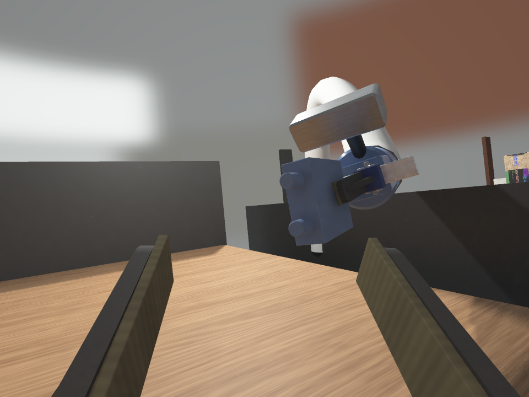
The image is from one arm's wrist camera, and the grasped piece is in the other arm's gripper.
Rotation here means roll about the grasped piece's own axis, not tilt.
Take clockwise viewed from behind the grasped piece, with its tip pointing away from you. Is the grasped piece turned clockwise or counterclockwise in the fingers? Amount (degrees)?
Counterclockwise, 5 deg
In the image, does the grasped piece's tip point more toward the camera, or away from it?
Toward
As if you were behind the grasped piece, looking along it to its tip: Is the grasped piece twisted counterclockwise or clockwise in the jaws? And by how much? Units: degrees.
Counterclockwise, 5 deg
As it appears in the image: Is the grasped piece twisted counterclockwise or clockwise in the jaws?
Clockwise
